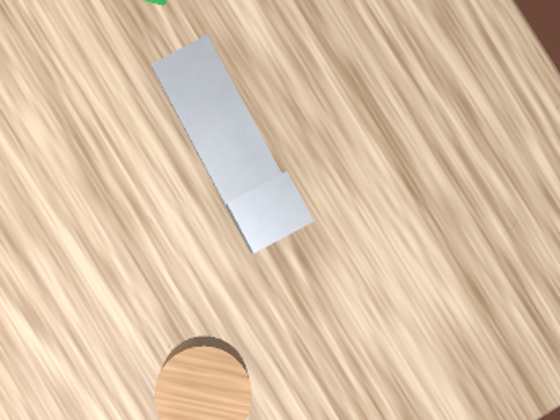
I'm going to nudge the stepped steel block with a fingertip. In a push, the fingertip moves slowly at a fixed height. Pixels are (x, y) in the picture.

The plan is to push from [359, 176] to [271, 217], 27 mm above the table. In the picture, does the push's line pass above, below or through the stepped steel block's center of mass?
Below it

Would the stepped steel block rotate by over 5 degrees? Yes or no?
Yes
